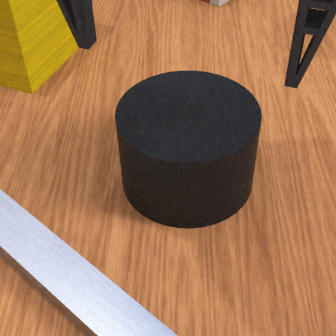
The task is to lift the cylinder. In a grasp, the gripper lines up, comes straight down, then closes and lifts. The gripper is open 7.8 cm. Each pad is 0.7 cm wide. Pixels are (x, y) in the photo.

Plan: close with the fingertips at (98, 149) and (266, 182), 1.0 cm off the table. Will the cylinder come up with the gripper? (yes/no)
yes
